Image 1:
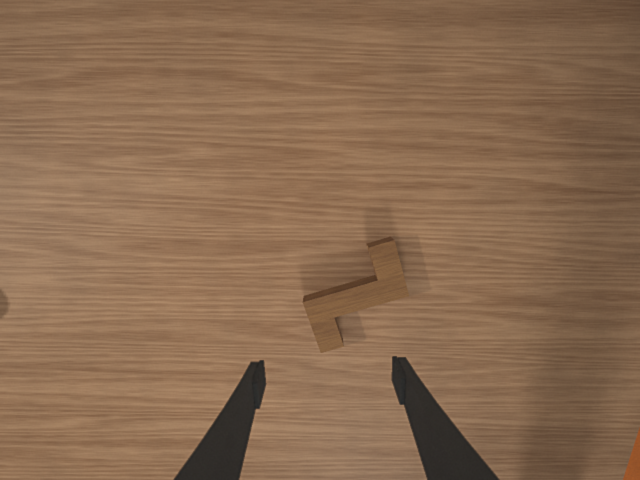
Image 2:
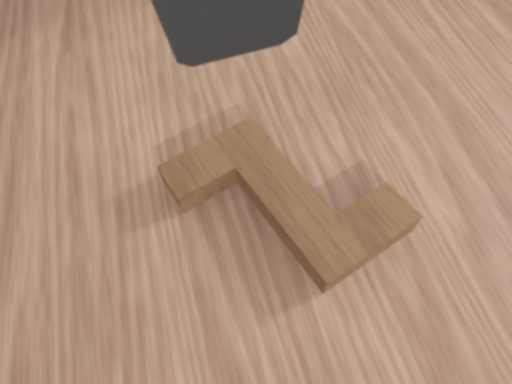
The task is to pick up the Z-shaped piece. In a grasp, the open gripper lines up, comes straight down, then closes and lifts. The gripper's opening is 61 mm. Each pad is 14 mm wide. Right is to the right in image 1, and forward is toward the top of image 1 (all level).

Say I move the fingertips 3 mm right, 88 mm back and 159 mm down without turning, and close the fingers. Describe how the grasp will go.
It's held firmly, and lifts cleanly.

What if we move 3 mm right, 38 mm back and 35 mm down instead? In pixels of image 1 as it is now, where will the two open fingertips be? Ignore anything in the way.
[282, 387] and [379, 384]

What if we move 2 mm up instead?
[264, 374] and [392, 370]
